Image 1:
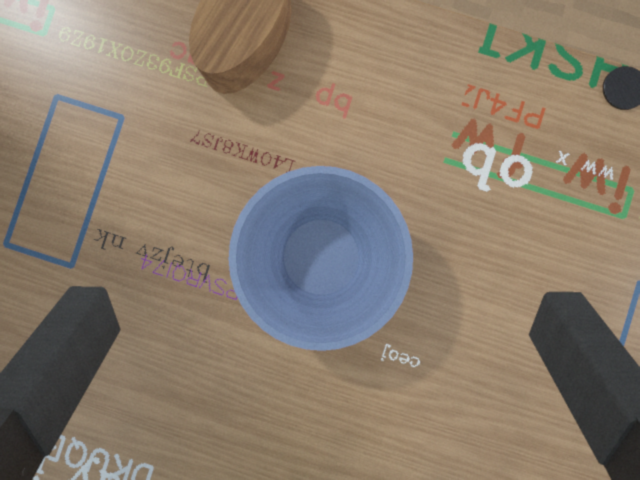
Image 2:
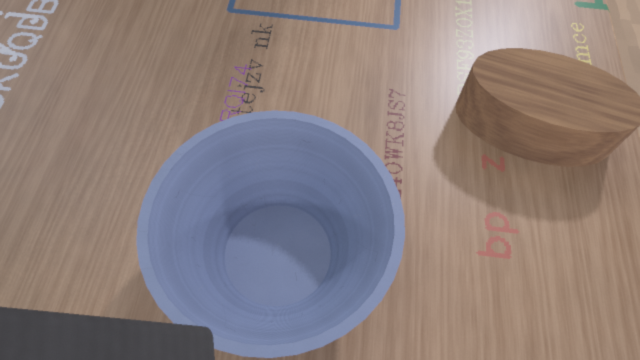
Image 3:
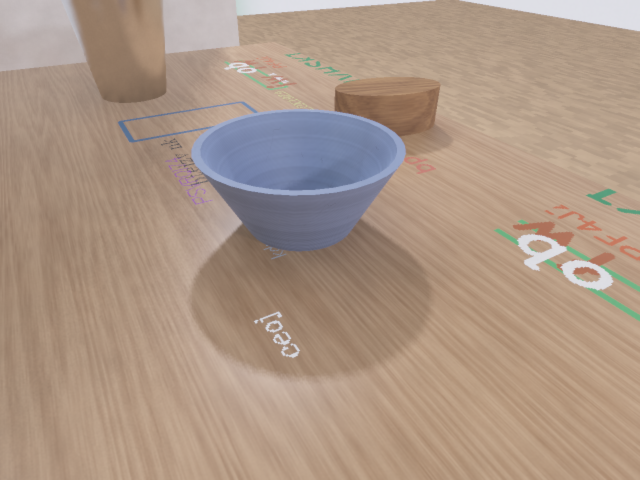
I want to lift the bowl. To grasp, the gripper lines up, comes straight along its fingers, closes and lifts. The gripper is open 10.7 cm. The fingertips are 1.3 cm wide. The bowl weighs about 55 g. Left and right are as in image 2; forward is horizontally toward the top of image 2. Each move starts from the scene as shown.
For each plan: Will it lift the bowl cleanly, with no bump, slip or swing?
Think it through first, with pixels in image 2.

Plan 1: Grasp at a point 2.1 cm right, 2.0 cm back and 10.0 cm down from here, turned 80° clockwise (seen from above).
Open fingertips: (126, 355) and (443, 239)
Their height above the table: 3.2 cm
Way in: clear.
The fingers overlap it by 1.1 cm from their tips.
Width at the pads: 8.2 cm
Once gripped, the pads press on it about 25° from head-on.
Weight: about 55 g
Center of mass: (275, 240)
The pads can hold that.
Answer: Yes.

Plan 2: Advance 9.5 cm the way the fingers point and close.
Open fingertips: (364, 53) and (455, 359)
Their height above the table: 5.4 cm
Way in: clear.
Between the pads: nothing. They close 2.2 cm to the side of it.
Answer: No.

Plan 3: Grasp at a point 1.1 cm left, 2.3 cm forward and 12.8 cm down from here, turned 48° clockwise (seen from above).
Open fingertips: (124, 312) and (305, 127)
Their height above the table: 0.4 cm
Way in: a finger hits the table at (100, 321).
Answer: No.

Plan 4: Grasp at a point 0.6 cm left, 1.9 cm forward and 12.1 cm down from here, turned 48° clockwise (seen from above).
Open fingertips: (128, 318) and (315, 125)
Their height above the table: 1.1 cm
Way in: clear.
The fingers overlap it by 3.4 cm from their tips.
They meet a corner or a slope.
That's too steep for friction to hold.
Answer: No.
